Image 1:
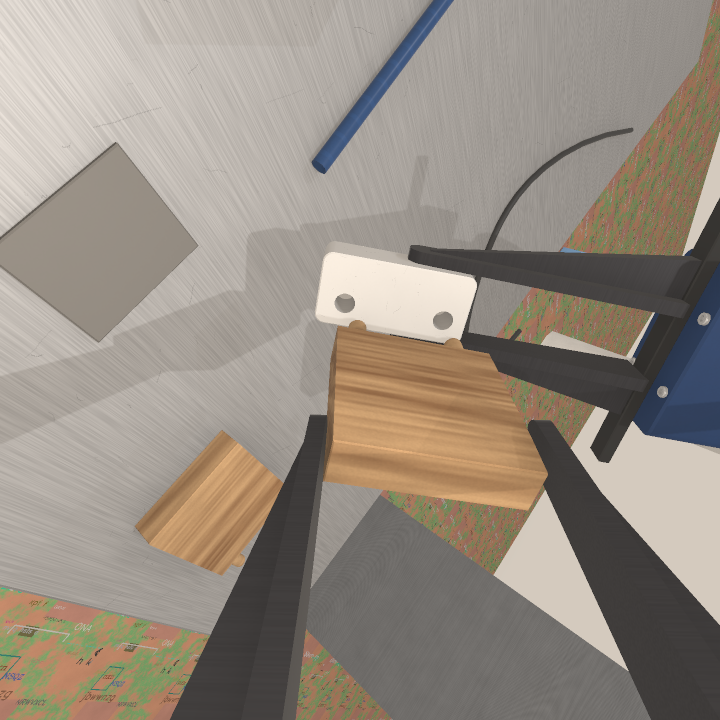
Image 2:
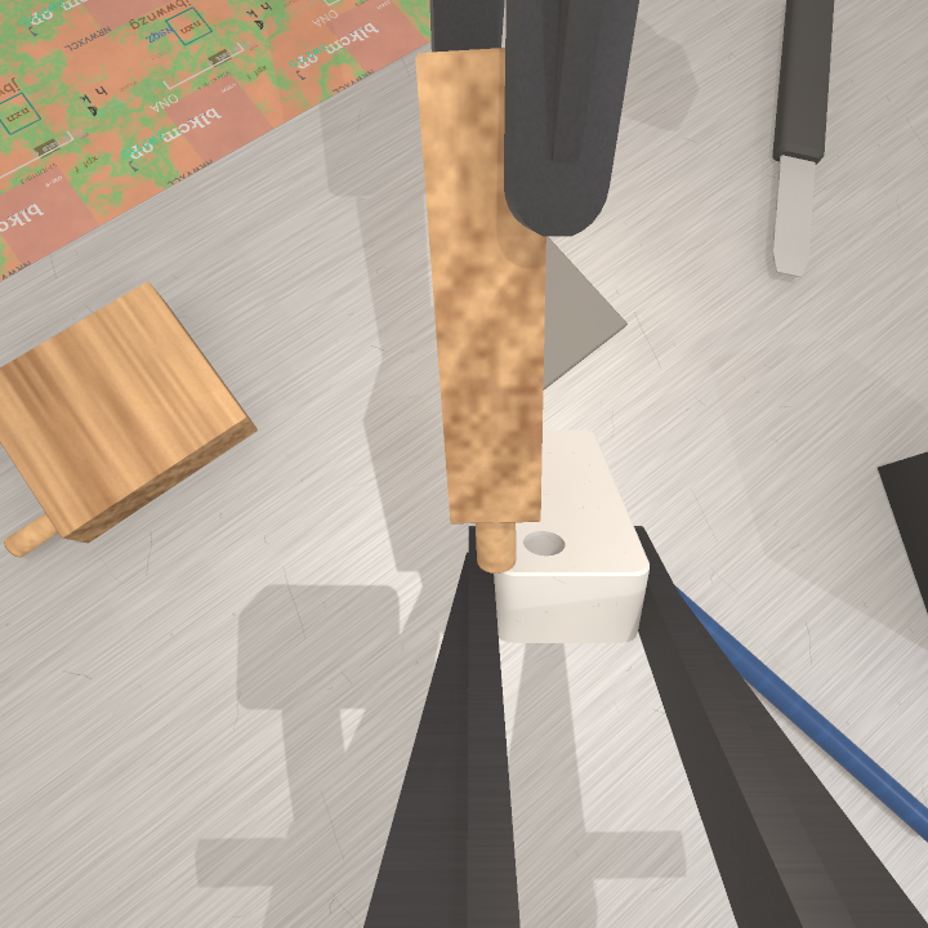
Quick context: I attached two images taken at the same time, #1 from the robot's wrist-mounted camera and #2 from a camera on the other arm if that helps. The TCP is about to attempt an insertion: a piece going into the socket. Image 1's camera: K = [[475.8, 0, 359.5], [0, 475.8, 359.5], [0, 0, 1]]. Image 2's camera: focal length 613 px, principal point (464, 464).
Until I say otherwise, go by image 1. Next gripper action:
Tilt the piece's tail end 3.3° closer to the camera, pivoting on its tip. Shift the piece 2.6 mm left and 11.0 mm closer to the camera. Then guide it straight in.
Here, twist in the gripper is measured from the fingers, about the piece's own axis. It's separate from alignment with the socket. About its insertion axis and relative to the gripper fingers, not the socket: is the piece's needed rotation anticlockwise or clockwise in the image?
anticlockwise
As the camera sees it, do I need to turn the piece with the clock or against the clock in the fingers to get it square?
against
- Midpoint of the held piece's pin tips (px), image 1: (405, 336)
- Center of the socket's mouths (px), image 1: (394, 312)
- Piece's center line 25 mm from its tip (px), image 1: (412, 368)
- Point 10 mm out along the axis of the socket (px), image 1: (396, 322)
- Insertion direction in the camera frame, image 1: [0.00, -0.47, 0.88]
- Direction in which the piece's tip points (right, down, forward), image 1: [-0.02, -0.51, 0.86]
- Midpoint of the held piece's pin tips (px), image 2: (495, 501)
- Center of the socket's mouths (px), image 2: (533, 489)
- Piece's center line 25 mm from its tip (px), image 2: (492, 396)
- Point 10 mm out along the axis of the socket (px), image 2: (536, 450)
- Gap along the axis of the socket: 1.0 mm
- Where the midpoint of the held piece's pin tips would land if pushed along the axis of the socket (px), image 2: (494, 505)
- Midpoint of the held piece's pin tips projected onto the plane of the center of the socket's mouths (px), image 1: (405, 335)
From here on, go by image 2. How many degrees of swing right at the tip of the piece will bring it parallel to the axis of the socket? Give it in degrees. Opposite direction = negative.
-2.6
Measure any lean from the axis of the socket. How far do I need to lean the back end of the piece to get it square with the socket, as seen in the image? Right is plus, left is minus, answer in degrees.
2.6°
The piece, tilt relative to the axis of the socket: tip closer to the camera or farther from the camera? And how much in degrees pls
2.1° farther
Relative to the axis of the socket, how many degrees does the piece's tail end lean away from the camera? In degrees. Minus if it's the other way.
-2.1
